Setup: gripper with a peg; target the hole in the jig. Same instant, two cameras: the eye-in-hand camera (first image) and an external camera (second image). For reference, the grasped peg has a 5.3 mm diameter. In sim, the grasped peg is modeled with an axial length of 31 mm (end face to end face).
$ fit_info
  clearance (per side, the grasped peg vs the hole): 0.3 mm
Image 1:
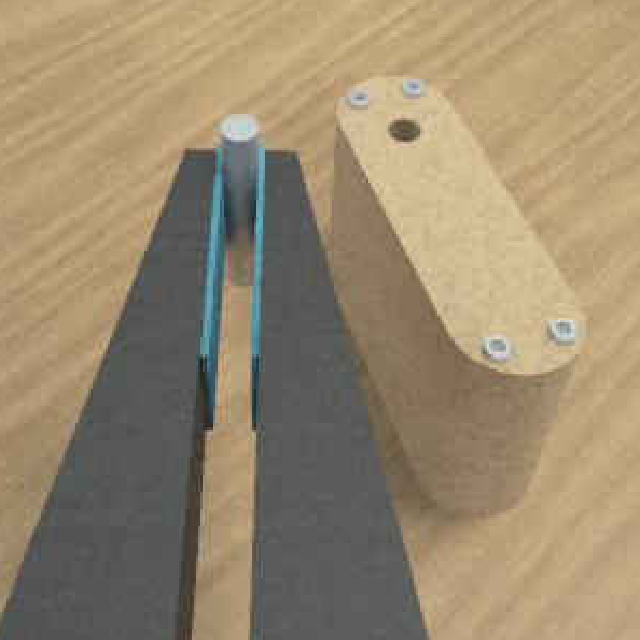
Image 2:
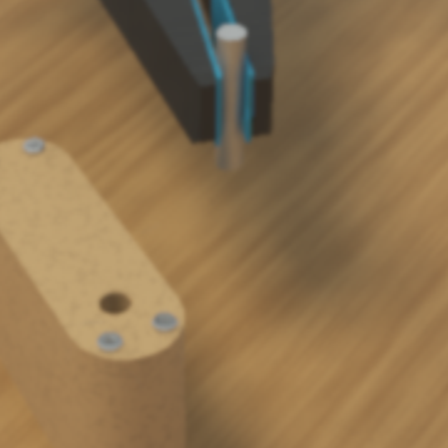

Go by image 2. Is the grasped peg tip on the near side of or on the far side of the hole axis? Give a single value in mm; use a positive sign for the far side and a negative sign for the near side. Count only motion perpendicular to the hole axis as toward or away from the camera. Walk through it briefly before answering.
Image 2: bottom at [228, 162], hole at [115, 302]
Image 1: bottom at [243, 273], hole at [404, 129]
Let g be the gap along the axis, d the offset away from image 2's camera, and s the offset to the right in image 2
s ≈ 21.7 mm
In image 2 it looks 26.9 mm out along the axis: 0.72 g + 0.69 d - 0.04 s = 26.9
In image 1 it looks -25.3 mm out along the axis: 0.74 g - 0.67 d = -25.3
Solving: g = 1.2 mm, d = 39.0 mm
Answer: 39.0
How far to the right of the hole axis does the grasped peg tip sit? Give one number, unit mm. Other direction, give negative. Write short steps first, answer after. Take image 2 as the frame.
Bottom at [228, 162], hole at [115, 302]
Gap along the axis ≈ 1.2 mm
Pushed straight in, it lands at [228, 167]
Its miss has a component of 114.4 px right
Scale that way ≈ 5.27 px/mm
Offset = 114.4 / 5.27 = 21.7 mm
Answer: 21.7
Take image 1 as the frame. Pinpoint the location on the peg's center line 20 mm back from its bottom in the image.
[241, 184]
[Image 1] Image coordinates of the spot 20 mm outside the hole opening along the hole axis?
[415, 41]
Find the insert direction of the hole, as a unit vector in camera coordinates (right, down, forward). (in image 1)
[-0.01, 0.70, 0.71]
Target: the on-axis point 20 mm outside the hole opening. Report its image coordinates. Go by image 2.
[111, 219]
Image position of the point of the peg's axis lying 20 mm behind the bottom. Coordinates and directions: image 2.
[230, 80]
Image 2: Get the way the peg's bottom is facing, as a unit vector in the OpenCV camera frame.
[0.10, 0.74, 0.66]
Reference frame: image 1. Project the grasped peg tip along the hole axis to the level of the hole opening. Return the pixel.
[243, 278]
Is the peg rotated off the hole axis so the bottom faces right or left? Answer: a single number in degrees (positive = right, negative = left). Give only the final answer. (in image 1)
0
